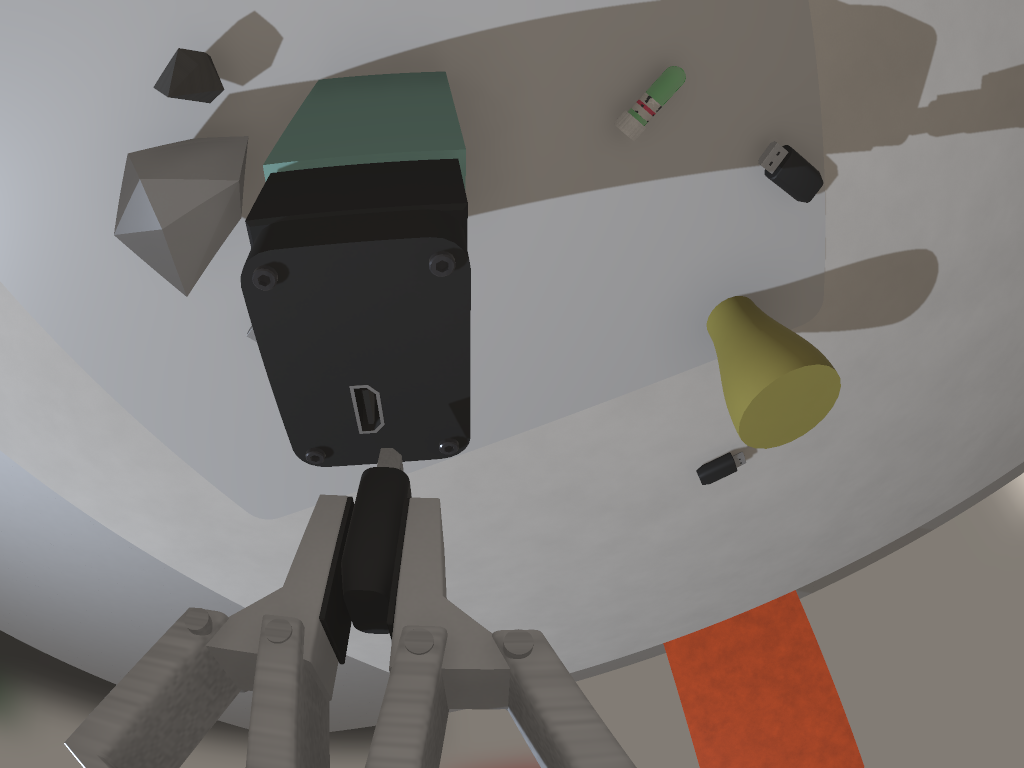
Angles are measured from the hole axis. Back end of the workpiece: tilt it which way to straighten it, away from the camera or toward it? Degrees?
Away from the camera, 8°
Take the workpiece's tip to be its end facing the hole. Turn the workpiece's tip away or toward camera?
toward
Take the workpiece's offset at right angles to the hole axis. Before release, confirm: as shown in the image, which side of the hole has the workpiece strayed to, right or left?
Right
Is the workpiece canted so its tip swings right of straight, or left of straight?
Right
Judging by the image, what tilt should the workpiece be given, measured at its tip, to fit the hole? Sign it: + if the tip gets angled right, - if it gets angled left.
-9°
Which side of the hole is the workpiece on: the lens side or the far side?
the far side
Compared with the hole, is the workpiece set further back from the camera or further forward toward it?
Further back
